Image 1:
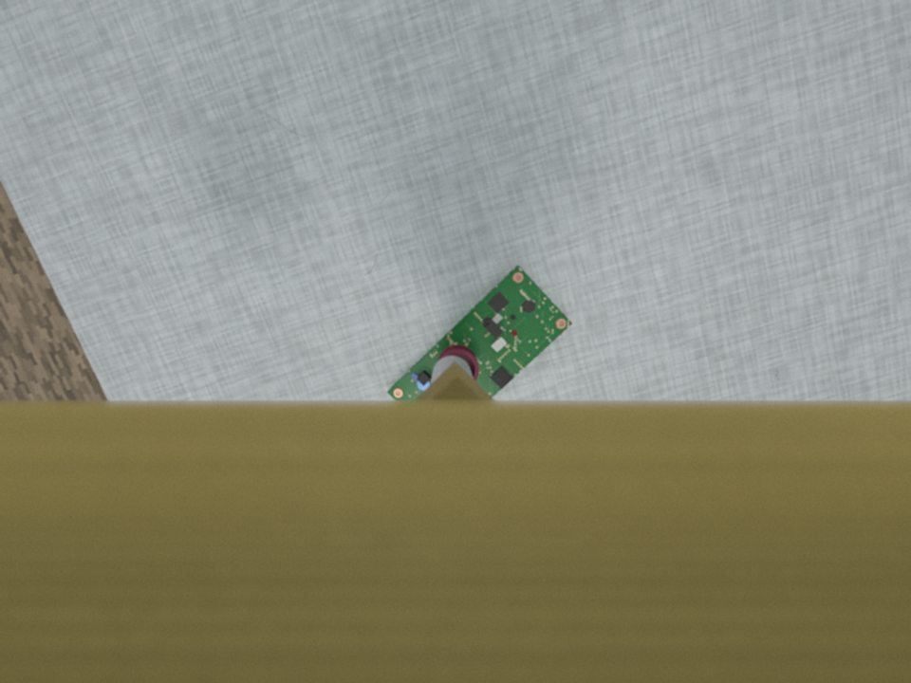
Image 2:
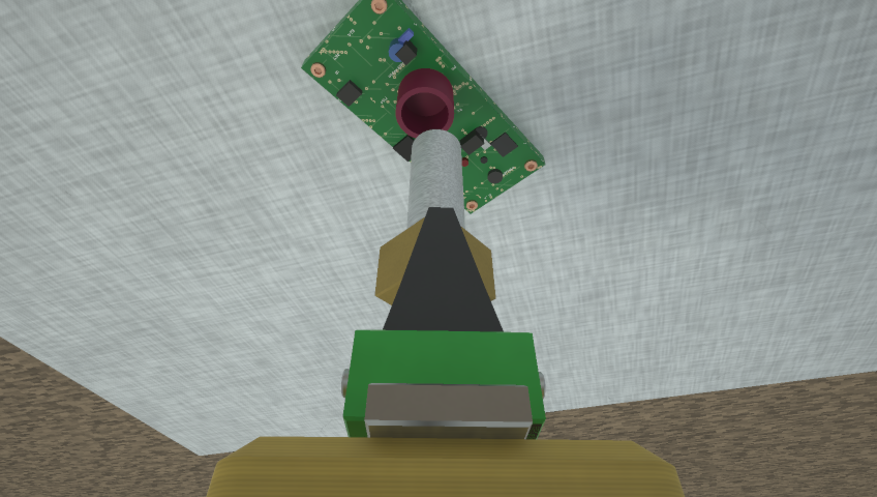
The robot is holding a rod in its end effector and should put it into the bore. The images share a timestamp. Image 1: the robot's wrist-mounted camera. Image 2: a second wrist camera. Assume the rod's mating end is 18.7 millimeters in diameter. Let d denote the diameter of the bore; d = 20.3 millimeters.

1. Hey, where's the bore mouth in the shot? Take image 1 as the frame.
[457, 370]
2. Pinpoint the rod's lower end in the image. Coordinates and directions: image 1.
[451, 374]
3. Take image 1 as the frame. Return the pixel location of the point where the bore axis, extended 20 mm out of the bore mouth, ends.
[457, 379]
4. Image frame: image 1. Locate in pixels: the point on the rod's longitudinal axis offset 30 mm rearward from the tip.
[453, 392]
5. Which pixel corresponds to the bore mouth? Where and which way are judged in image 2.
[424, 114]
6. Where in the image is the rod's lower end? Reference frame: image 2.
[436, 148]
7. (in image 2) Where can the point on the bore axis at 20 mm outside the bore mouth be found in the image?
[423, 140]
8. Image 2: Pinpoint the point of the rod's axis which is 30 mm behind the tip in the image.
[436, 202]
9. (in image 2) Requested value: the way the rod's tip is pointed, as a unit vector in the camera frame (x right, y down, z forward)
[0.00, -0.74, 0.67]
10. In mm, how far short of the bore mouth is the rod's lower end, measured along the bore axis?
29.4 mm
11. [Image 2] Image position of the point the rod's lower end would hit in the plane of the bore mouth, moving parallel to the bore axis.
[436, 108]
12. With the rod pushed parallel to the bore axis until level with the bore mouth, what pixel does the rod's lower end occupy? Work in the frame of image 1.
[452, 361]
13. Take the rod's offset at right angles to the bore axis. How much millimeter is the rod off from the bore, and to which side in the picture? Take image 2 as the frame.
4.9 mm to the right
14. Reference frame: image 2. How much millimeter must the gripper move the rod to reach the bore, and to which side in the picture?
4.9 mm to the left
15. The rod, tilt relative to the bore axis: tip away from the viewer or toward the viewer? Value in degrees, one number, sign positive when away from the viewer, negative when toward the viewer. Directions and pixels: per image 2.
-2
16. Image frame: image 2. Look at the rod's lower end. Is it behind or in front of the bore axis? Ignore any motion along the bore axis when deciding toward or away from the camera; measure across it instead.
in front
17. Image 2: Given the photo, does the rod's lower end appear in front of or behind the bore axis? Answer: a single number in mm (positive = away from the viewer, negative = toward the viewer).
-2.8
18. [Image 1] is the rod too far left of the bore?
yes
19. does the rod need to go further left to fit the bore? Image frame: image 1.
no
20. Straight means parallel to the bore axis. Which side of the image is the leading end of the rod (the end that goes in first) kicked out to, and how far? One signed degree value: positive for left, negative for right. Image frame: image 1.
2°
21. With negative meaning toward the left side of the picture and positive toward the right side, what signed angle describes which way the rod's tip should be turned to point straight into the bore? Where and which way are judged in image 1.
+2°
